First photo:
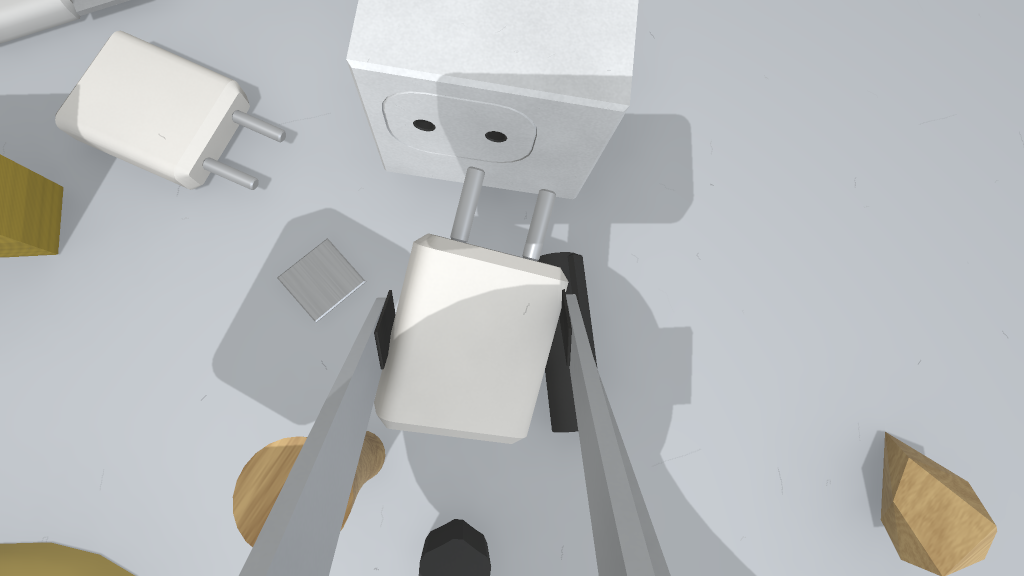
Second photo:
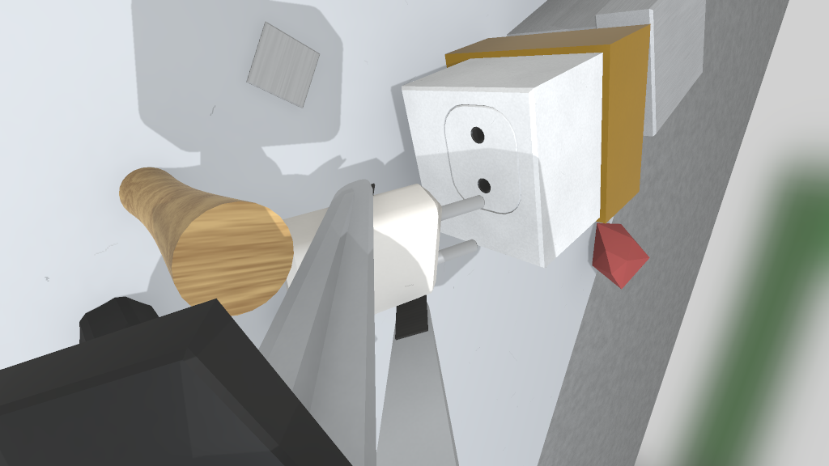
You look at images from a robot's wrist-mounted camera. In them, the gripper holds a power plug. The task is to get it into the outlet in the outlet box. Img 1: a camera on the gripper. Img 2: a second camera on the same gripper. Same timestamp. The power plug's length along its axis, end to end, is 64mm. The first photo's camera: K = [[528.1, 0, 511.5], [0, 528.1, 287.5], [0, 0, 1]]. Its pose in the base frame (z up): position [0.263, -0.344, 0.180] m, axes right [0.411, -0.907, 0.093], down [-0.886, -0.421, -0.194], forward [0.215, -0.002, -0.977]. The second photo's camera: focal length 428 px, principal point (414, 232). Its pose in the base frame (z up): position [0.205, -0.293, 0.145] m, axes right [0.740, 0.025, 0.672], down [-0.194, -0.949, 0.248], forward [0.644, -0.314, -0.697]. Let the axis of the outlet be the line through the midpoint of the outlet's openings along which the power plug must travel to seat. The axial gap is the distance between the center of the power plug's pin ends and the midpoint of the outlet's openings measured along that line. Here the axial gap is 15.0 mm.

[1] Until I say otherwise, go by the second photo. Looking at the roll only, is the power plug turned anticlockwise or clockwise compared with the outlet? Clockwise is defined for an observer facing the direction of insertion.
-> Clockwise
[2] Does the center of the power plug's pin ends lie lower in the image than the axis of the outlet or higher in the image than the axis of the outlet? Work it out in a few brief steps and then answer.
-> Leading end at (478, 223), outlet at (480, 161)
Gap along the axis ≈ 15.0 mm
Pushed straight in, it lands at (505, 204)
Its miss has a component of 49.4 px toward the bottom of the picture
Scale that way ≈ 2.84 px/mm
Offset = 49.4 / 2.84 = 17.4 mm
=> Lower
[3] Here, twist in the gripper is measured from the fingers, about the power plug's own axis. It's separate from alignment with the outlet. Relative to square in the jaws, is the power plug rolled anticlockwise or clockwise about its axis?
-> Clockwise
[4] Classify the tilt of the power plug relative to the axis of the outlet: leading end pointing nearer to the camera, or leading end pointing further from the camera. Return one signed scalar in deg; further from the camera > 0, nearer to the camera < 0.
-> -10
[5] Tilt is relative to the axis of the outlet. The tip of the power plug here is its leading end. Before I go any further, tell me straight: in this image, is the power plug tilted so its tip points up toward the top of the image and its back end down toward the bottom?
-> No
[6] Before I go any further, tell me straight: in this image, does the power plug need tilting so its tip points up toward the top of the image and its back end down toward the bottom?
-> Yes
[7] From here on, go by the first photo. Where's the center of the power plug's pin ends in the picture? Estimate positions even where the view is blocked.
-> (513, 179)
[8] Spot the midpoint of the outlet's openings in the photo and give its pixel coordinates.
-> (460, 131)
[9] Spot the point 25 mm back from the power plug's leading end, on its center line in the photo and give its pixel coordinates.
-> (487, 279)
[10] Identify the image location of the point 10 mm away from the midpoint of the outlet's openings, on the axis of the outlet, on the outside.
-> (454, 166)
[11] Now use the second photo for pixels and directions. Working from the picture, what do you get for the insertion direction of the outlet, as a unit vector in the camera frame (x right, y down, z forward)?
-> [0.71, -0.47, 0.52]
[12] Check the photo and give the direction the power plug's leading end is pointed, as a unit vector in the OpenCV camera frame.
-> [0.89, -0.28, 0.35]
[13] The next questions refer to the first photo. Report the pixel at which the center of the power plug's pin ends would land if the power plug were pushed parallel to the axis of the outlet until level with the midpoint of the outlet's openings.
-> (520, 123)
